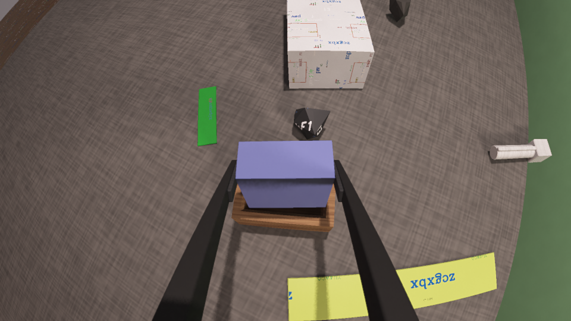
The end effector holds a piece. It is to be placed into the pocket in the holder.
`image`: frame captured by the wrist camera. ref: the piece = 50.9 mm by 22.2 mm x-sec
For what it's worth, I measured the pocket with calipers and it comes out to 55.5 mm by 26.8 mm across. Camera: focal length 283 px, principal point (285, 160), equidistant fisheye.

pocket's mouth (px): (284, 193)
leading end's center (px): (287, 192)
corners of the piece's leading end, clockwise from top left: (250, 177), (323, 176), (325, 207), (248, 207)
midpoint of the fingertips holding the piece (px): (285, 164)
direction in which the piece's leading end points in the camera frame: [0.03, 0.46, 0.89]
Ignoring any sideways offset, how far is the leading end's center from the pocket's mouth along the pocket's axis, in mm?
Unclear when looking along the axis: probably 0 to 11 mm. A side view would help.
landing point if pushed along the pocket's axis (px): (287, 194)
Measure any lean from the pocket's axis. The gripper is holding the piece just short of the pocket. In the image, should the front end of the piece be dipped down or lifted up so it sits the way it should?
up
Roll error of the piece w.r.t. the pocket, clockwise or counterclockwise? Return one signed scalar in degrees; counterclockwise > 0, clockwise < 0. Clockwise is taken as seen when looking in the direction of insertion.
5.4
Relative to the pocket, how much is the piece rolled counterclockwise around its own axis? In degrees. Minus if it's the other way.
5.4
